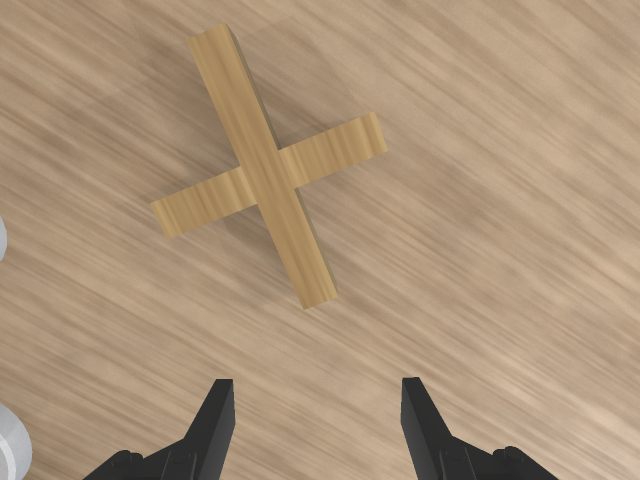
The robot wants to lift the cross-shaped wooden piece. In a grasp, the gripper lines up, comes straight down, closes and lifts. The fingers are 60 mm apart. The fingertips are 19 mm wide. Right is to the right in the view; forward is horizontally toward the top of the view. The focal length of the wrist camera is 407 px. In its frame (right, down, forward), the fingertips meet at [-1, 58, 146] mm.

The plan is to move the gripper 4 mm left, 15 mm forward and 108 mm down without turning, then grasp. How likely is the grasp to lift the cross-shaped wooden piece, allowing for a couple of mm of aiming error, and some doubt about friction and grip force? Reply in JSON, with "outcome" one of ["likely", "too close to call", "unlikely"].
{"outcome": "likely"}
